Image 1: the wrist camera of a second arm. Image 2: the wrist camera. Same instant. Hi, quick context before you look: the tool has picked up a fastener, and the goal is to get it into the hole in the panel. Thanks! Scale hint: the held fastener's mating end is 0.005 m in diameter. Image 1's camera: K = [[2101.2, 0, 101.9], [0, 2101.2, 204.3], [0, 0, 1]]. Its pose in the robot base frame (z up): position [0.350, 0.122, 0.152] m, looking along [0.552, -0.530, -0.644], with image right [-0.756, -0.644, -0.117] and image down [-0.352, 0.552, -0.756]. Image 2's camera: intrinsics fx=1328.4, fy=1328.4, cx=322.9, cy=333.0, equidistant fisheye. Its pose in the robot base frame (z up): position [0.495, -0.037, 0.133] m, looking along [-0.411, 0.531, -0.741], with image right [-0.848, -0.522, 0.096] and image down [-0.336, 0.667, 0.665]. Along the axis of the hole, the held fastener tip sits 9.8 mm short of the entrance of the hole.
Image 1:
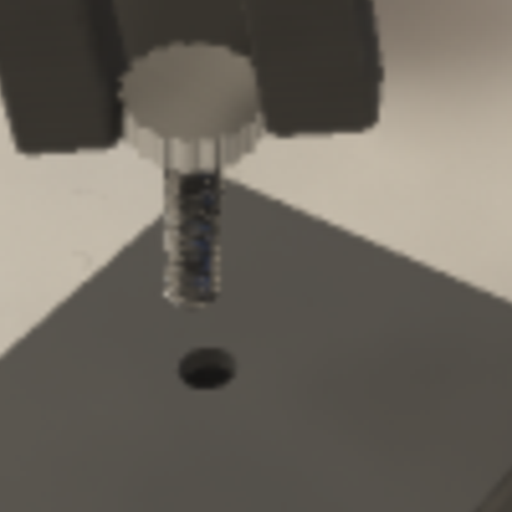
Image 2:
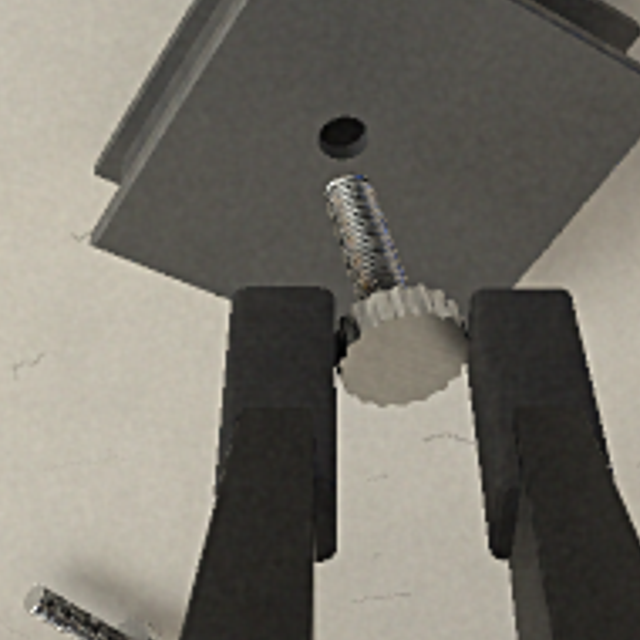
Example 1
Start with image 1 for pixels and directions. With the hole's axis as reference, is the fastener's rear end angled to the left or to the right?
right

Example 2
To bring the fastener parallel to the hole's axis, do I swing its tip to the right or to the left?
right

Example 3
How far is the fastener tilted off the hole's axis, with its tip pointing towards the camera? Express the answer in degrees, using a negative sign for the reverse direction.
-5
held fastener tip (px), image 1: [191, 289]
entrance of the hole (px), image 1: [207, 368]
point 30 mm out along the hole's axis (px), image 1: [176, 109]
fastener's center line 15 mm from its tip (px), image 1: [192, 167]
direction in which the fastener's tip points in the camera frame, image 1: [0.02, 0.70, 0.71]
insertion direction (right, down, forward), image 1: [0.12, 0.76, 0.64]
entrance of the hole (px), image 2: [343, 138]
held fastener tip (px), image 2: [348, 192]
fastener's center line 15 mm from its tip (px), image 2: [383, 294]
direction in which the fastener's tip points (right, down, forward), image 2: [-0.20, -0.70, 0.68]
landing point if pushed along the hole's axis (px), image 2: [337, 138]
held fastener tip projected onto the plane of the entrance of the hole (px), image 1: [200, 367]
